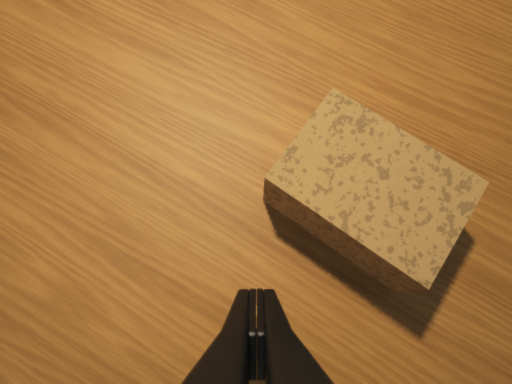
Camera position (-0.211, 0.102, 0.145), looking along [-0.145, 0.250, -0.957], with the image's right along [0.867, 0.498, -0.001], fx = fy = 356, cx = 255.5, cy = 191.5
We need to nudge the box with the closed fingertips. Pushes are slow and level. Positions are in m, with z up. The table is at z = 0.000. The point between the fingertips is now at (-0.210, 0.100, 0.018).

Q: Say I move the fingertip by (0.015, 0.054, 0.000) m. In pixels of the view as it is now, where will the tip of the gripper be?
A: (364, 196)

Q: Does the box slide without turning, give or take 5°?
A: Yes
